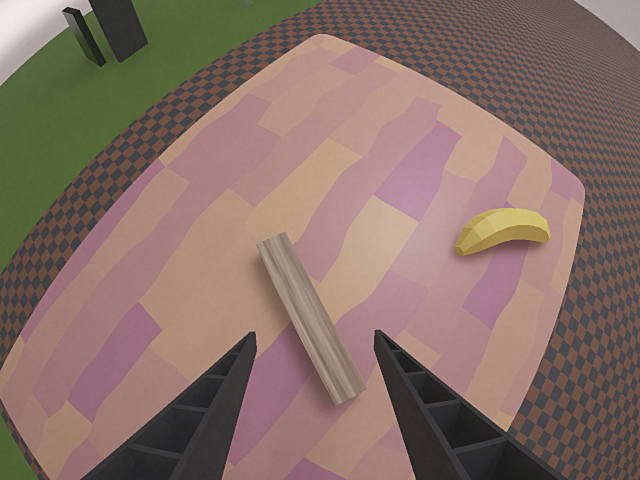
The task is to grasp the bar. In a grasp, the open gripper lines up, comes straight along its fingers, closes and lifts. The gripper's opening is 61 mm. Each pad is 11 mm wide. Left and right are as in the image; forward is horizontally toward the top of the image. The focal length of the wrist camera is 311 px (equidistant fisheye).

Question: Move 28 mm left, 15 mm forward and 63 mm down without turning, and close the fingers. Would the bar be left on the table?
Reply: Yes
